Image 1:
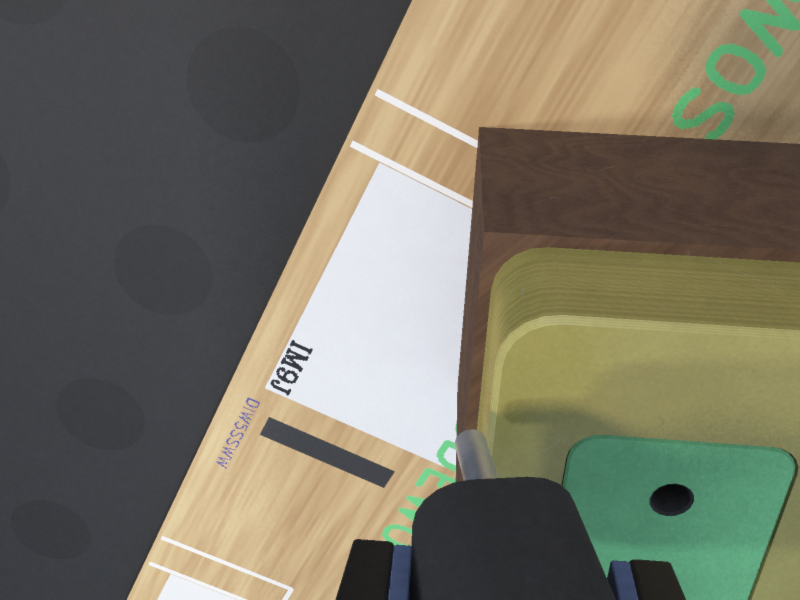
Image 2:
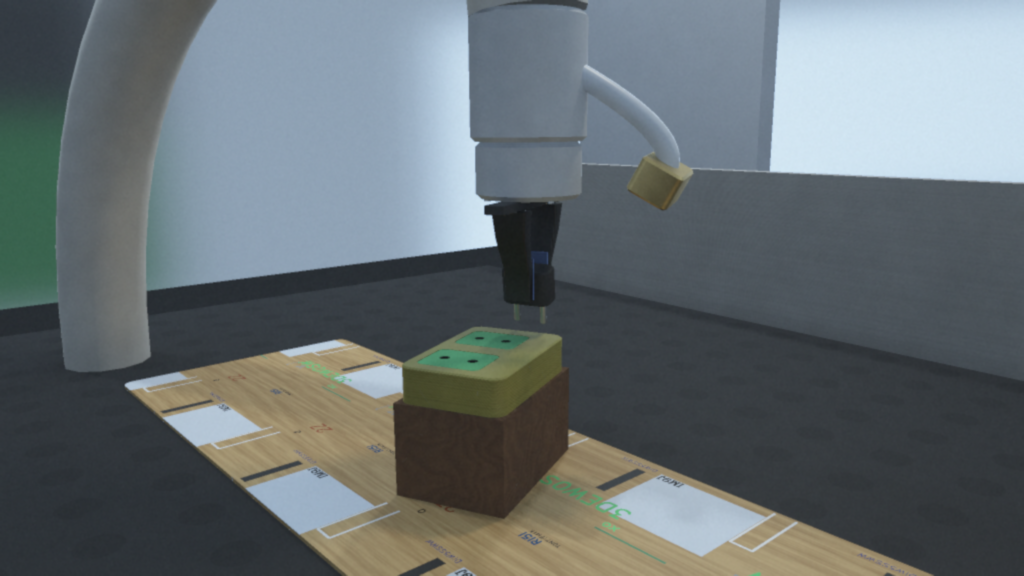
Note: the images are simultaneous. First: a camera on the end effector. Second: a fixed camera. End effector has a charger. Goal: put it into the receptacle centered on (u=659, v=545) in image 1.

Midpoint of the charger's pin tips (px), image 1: x=465, y=492
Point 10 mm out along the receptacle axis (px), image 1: x=674, y=596
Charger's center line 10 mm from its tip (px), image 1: x=478, y=544
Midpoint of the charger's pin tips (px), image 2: x=530, y=321
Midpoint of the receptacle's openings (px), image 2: x=492, y=339
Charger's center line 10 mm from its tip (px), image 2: x=530, y=307
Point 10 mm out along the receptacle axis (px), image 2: x=492, y=324
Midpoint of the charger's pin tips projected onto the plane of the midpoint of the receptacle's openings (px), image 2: x=530, y=330
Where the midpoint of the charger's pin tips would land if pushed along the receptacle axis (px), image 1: x=465, y=463
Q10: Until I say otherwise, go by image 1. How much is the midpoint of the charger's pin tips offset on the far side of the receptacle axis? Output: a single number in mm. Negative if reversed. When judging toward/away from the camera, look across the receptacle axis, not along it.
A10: -21.1
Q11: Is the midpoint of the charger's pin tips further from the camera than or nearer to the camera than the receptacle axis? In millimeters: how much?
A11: 21.1 mm nearer
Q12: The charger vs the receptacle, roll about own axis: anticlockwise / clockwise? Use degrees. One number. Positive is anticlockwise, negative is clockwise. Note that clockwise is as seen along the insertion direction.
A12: 1
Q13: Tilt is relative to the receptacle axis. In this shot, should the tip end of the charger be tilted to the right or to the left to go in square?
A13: It should be tilted to the right.
